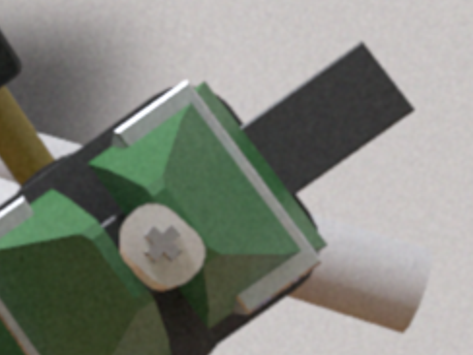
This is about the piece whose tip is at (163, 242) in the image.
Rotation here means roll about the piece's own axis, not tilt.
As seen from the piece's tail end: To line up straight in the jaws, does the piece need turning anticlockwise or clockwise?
anticlockwise
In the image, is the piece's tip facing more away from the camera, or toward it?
toward
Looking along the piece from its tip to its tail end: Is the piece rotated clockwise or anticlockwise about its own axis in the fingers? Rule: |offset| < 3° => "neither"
anticlockwise
